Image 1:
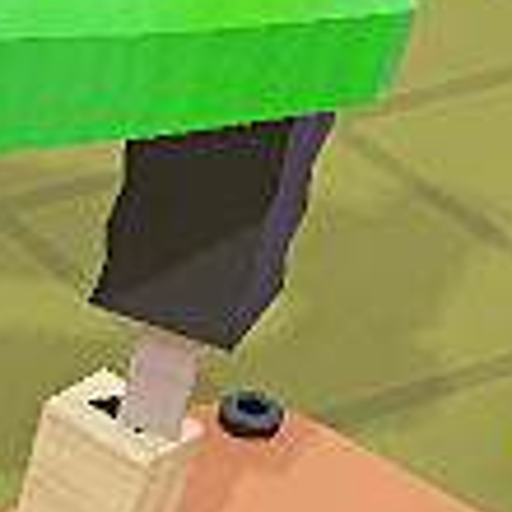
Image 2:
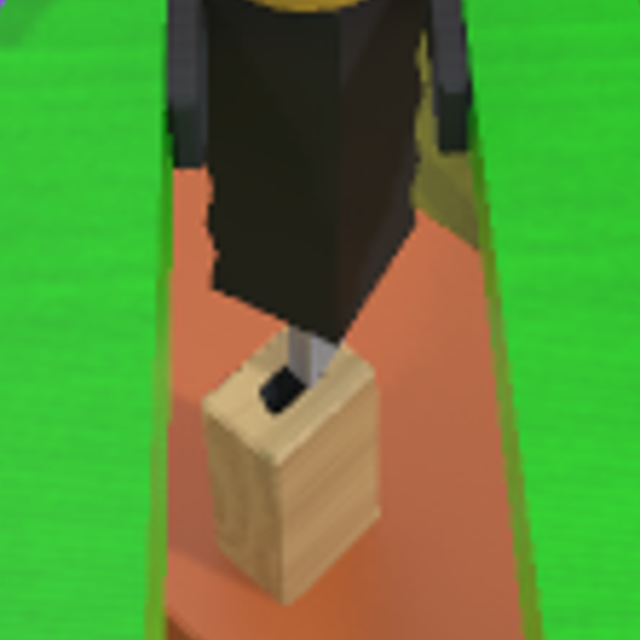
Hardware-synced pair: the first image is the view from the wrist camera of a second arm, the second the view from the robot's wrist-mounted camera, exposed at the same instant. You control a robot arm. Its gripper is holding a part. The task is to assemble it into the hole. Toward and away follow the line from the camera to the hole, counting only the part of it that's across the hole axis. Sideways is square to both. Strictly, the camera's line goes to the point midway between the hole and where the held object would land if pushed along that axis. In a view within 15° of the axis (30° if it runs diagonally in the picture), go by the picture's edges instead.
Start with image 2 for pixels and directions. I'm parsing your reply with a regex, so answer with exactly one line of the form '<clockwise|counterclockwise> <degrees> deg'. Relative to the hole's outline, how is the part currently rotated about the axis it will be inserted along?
counterclockwise 14.9 deg
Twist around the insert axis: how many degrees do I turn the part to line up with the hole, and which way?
14.9°, clockwise
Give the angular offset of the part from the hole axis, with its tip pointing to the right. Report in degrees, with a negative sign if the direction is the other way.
-1.8
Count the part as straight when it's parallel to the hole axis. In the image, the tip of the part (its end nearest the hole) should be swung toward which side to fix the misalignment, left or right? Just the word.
right
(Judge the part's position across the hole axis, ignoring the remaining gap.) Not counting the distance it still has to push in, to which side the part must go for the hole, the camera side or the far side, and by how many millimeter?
To the camera side, 2 mm.
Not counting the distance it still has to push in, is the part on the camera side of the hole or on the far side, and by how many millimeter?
On the far side, 2 mm.
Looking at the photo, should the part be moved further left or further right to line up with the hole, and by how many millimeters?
Further left, 2 mm
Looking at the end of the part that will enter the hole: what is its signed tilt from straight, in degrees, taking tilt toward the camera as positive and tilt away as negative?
-1.9°
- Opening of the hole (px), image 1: (123, 412)
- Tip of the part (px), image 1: (151, 425)
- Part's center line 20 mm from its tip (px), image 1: (211, 197)
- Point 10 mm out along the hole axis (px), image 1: (155, 301)
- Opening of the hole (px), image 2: (288, 383)
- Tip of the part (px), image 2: (314, 357)
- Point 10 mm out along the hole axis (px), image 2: (282, 293)
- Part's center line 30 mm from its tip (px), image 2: (314, 69)
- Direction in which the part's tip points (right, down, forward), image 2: [-0.04, 0.74, 0.68]
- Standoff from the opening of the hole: 0 mm
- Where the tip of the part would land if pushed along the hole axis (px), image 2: (314, 359)
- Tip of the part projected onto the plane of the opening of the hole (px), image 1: (150, 427)
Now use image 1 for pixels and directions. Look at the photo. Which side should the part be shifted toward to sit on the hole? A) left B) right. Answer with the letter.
A
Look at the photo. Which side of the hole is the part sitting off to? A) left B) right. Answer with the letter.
B
